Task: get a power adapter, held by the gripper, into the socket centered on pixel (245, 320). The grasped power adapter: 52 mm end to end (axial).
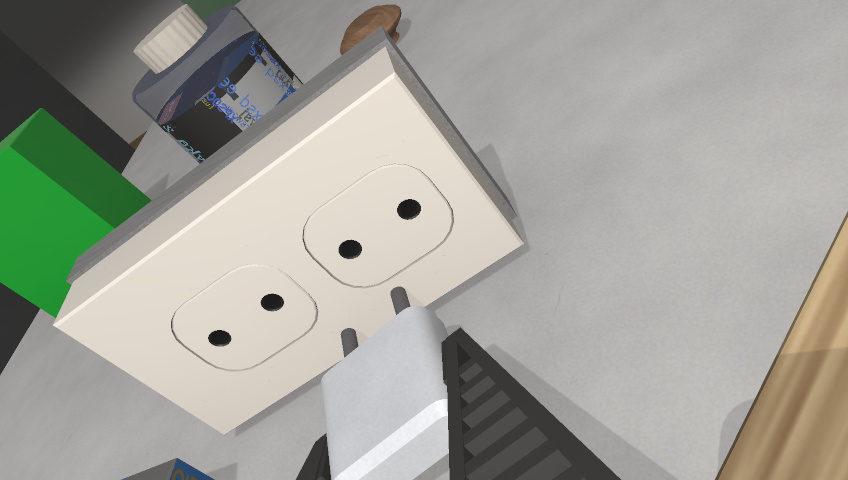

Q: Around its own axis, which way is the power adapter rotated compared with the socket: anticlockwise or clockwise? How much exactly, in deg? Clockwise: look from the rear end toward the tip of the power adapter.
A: 5 degrees anticlockwise
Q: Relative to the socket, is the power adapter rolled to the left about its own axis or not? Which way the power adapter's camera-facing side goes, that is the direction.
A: yes
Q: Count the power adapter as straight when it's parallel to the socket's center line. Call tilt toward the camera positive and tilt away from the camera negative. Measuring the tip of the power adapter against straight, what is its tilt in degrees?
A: -2°
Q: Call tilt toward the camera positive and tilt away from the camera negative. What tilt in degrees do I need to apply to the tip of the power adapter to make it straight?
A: +2°
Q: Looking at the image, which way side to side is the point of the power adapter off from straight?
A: Left
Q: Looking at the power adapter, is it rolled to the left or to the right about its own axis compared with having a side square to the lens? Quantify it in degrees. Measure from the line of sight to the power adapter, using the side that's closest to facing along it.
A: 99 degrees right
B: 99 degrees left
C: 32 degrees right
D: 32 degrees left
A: D
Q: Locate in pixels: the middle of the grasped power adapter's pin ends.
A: (372, 312)
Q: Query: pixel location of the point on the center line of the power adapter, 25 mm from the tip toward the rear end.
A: (387, 374)
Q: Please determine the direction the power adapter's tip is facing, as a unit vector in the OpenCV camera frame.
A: [-0.21, -0.52, 0.83]
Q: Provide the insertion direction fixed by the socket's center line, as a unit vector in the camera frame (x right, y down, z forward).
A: [-0.16, -0.56, 0.82]
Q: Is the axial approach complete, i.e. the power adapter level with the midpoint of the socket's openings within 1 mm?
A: yes
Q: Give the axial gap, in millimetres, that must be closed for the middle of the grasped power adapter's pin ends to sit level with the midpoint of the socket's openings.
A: 1 mm
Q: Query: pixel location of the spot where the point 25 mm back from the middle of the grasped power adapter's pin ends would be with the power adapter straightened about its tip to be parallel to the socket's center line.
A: (382, 377)
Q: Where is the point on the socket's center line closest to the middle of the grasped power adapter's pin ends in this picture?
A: (245, 322)
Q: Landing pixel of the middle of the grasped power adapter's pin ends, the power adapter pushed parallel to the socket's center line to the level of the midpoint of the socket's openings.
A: (372, 310)
